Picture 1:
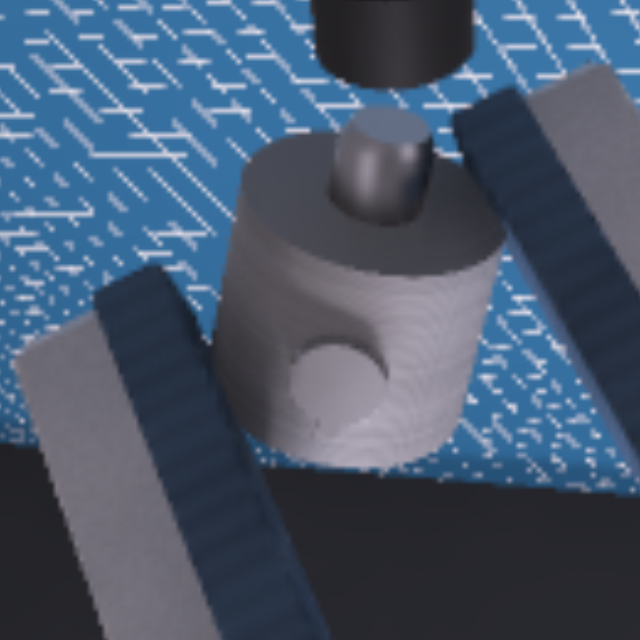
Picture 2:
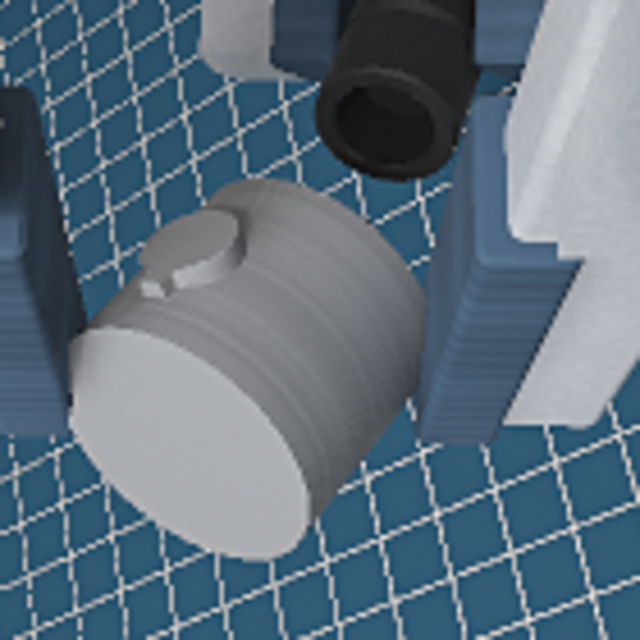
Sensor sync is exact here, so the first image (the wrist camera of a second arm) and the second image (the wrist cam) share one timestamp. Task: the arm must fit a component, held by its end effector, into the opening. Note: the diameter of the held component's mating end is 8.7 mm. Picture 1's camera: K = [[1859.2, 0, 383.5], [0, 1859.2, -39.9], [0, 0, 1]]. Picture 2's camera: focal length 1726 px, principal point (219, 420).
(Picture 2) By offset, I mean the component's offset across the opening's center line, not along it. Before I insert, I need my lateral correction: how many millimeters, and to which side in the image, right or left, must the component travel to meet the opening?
1.2 mm, left
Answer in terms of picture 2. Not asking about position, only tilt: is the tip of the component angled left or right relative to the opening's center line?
right
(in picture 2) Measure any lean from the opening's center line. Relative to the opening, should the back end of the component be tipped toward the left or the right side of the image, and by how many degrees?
Toward the right side, 16 degrees
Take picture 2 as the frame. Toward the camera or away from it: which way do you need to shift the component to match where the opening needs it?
Toward
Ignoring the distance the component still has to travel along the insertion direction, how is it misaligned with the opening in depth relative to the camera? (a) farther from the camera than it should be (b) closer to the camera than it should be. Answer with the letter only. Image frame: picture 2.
a
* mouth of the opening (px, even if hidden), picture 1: (395, 48)
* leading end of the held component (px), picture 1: (391, 124)
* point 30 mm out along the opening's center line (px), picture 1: (413, 323)
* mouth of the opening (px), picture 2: (383, 129)
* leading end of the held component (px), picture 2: (355, 244)
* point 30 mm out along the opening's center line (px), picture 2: (291, 372)
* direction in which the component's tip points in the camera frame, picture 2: [0.55, -0.64, 0.54]
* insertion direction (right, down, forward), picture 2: [0.30, -0.75, 0.59]
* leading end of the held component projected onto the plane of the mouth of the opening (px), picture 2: (385, 164)
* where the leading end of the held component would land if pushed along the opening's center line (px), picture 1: (384, 22)
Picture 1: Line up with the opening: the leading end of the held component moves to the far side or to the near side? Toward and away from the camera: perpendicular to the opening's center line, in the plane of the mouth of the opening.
near side
